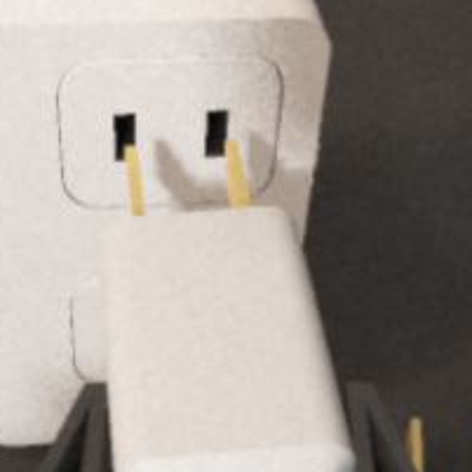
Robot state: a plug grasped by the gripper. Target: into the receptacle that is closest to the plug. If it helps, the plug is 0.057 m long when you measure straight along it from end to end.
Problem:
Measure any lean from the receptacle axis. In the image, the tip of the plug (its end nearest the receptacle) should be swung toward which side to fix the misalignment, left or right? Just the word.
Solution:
left
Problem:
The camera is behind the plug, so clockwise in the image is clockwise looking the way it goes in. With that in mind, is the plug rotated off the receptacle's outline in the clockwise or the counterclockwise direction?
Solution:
It's rotated off in the counterclockwise direction.
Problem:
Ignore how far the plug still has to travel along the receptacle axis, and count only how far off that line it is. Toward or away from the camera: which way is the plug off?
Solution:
Toward the camera
